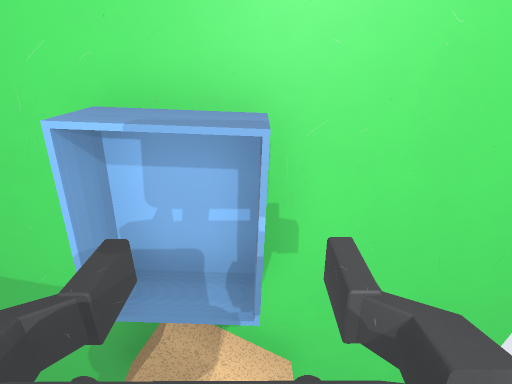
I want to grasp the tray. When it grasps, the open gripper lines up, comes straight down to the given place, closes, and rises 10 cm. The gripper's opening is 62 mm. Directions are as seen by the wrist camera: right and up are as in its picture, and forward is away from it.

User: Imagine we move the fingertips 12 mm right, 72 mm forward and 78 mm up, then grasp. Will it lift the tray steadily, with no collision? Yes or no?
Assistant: No

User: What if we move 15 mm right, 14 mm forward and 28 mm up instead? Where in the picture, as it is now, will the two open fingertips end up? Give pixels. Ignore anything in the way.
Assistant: (190, 178) and (357, 176)

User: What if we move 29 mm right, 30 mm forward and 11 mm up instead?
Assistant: (231, 217) and (377, 216)

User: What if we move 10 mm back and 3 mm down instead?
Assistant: (119, 278) and (332, 277)

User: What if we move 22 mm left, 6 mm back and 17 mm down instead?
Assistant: (52, 319) and (255, 318)
